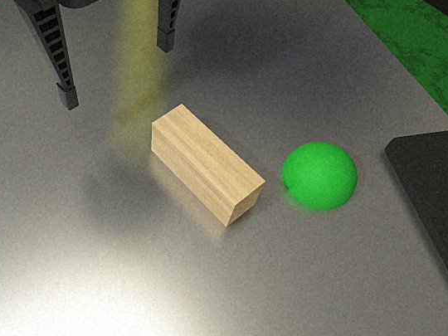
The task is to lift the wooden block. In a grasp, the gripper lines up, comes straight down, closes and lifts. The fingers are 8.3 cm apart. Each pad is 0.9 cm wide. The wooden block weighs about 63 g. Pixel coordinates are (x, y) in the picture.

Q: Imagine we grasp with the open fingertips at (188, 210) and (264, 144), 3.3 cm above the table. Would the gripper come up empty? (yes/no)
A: no
